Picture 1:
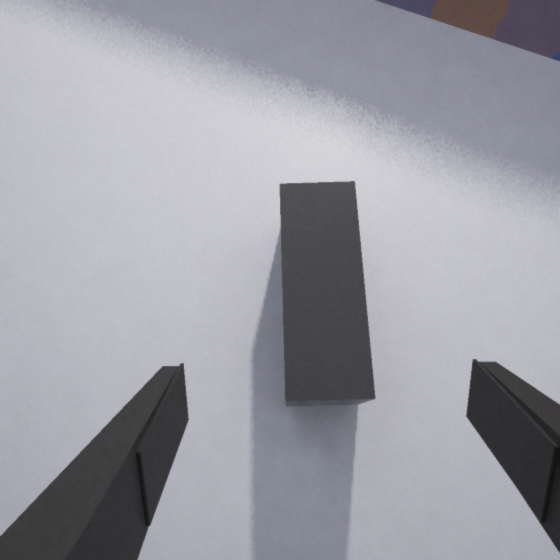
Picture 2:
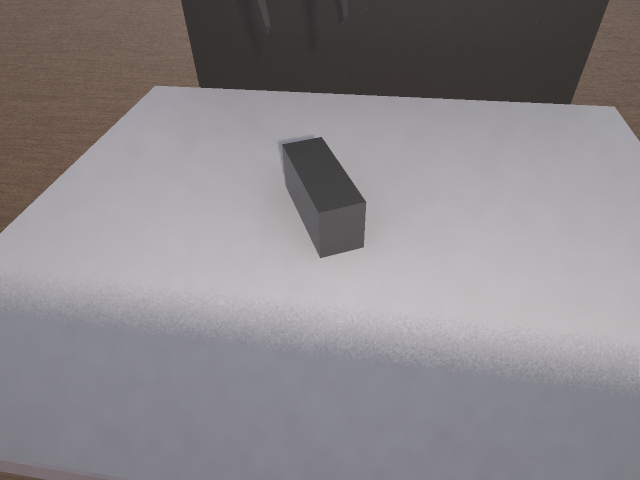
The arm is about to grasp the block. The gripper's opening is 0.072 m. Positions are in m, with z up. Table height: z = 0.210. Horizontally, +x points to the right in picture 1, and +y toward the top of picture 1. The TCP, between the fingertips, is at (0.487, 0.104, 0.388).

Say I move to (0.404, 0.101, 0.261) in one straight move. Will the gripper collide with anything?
No

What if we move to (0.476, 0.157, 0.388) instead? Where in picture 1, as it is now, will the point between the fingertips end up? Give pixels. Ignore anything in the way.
(283, 203)

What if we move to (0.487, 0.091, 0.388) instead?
(329, 444)

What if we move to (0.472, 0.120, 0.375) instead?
(271, 336)

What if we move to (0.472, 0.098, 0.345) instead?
(274, 417)

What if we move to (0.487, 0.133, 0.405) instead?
(328, 257)

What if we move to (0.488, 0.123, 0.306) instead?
(311, 361)

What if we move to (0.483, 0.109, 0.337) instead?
(304, 385)
